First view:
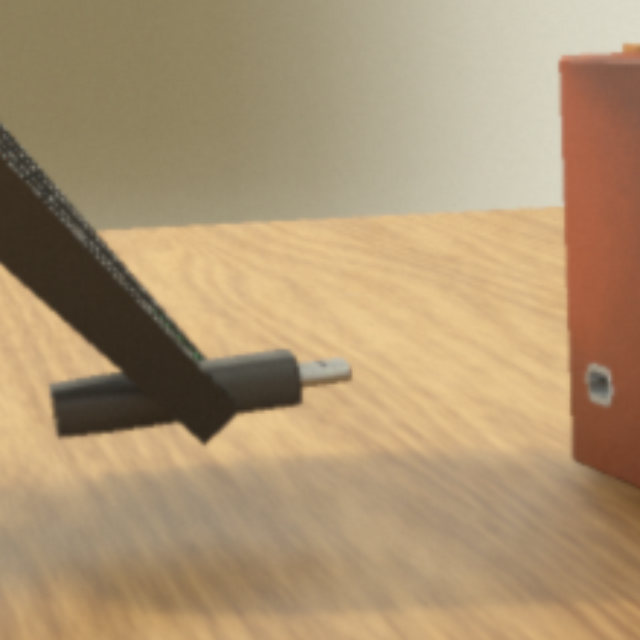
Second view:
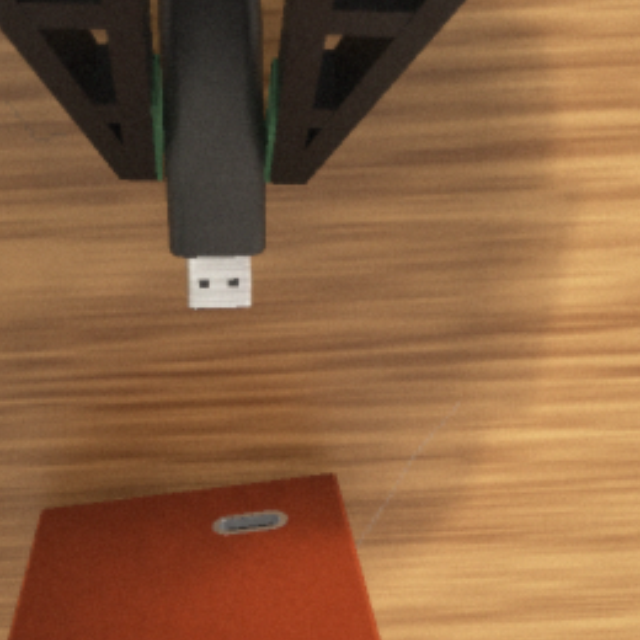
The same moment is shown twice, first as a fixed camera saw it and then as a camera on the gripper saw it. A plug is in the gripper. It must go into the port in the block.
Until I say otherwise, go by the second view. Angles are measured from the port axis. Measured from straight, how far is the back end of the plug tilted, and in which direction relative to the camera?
5°, away from the camera

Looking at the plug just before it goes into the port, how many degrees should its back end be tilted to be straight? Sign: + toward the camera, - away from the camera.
+5°

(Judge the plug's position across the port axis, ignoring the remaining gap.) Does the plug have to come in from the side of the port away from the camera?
No

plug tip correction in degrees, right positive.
6

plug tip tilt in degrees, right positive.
-6
